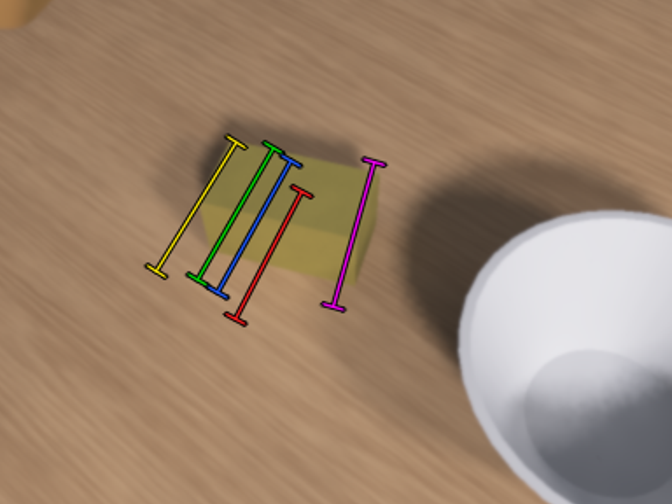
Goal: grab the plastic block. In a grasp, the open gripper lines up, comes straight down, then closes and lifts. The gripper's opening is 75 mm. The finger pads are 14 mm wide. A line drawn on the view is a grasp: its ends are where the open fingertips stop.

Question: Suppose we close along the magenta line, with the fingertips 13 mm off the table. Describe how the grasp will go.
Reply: It's held firmly, and lifts cleanly.
